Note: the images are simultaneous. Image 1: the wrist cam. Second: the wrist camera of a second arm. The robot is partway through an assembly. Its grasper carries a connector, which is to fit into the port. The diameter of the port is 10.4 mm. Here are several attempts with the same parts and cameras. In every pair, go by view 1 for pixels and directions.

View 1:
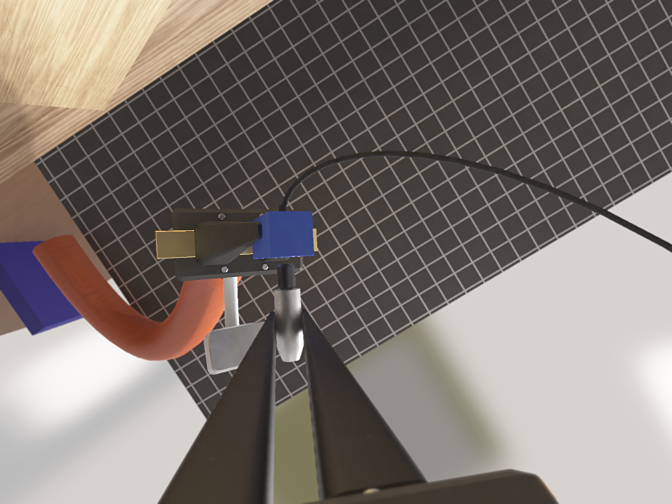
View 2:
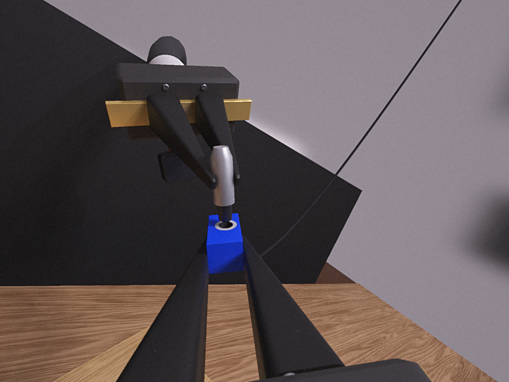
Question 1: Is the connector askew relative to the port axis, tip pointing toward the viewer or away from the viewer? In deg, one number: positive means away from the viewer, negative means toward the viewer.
0
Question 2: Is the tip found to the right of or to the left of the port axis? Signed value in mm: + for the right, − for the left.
0.0
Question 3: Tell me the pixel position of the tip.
(285, 263)

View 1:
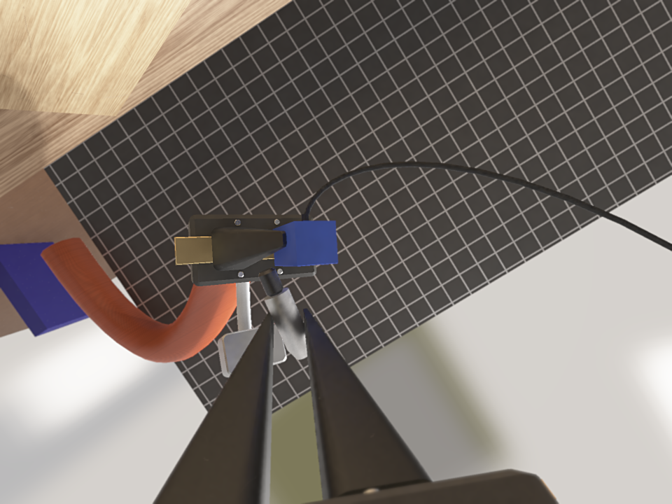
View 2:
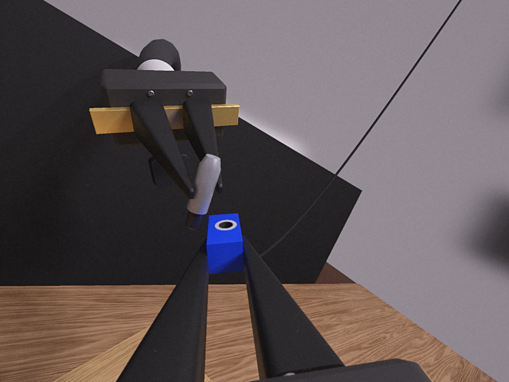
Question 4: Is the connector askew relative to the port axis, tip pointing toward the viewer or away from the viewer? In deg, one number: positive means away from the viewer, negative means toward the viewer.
-7
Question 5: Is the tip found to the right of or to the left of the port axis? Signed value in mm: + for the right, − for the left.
-23.1
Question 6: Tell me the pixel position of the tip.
(265, 270)

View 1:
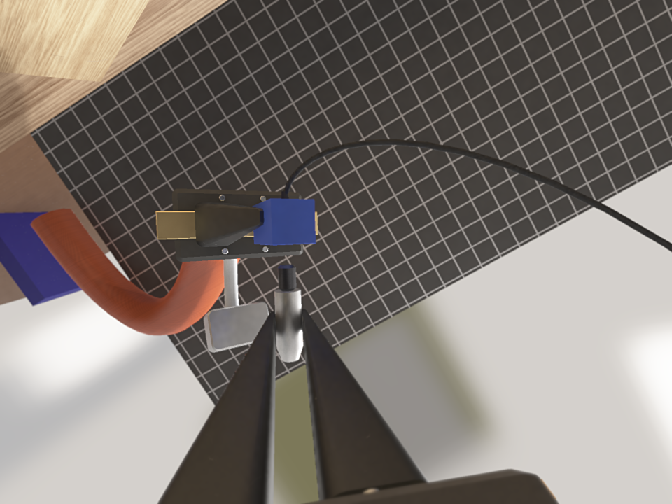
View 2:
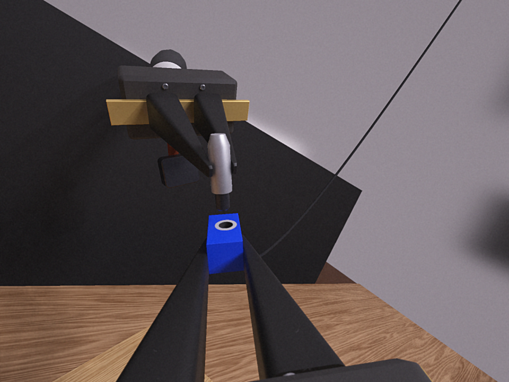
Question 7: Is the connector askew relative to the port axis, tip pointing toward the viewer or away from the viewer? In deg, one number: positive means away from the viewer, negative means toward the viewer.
0
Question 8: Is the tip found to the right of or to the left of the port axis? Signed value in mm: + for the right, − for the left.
-0.4
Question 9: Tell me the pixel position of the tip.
(286, 264)

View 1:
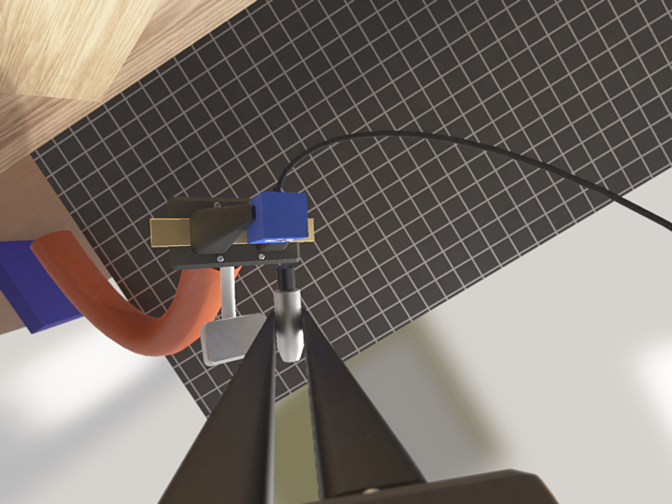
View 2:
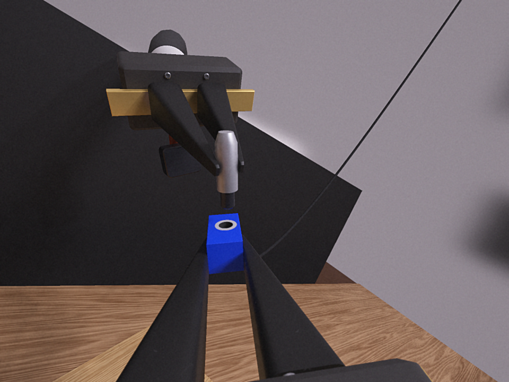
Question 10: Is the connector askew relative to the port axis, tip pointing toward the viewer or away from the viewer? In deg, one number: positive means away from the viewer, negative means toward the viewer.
-4
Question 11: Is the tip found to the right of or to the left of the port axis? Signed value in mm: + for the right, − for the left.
2.3
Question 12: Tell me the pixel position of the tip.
(285, 265)

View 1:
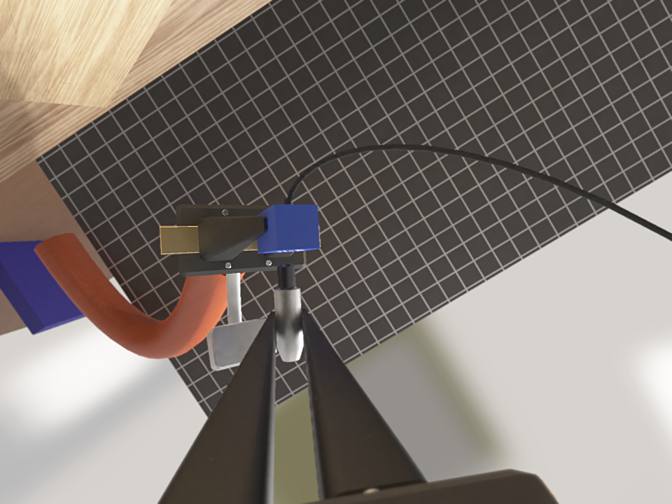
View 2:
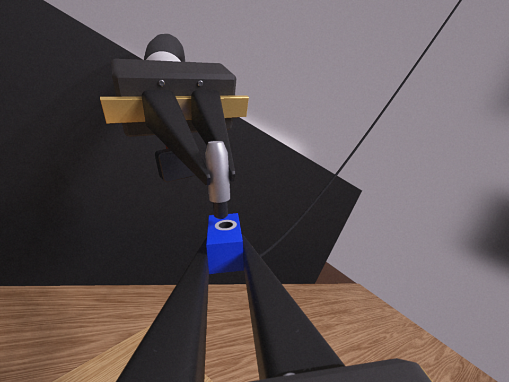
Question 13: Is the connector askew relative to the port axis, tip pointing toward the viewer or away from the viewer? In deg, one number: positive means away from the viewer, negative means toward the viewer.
0
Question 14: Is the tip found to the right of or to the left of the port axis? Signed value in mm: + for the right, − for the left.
-3.1
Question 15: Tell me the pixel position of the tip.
(285, 263)
